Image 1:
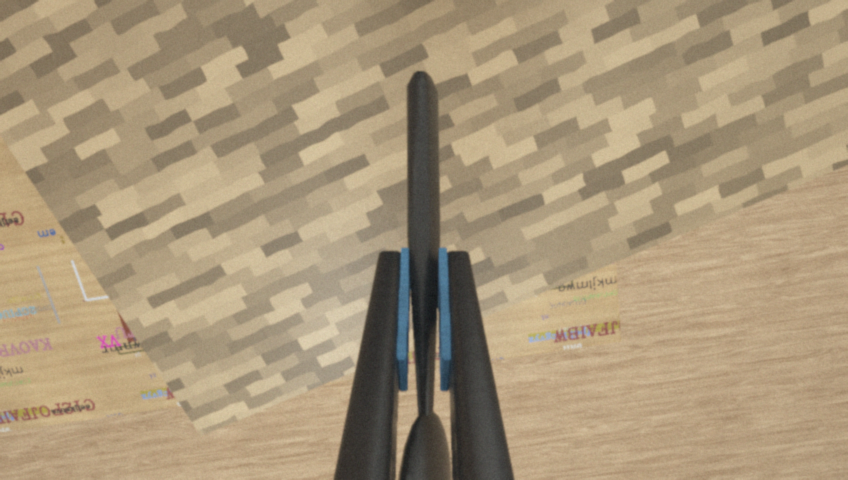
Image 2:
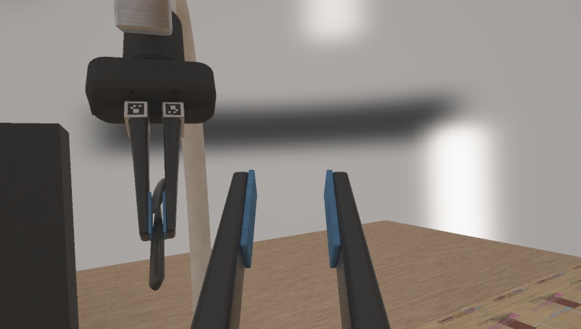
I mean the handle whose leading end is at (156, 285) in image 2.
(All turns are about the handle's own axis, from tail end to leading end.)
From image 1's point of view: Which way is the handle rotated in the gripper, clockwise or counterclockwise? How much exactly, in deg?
27° counterclockwise
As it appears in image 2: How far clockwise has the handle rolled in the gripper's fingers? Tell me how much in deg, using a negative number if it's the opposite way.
+27
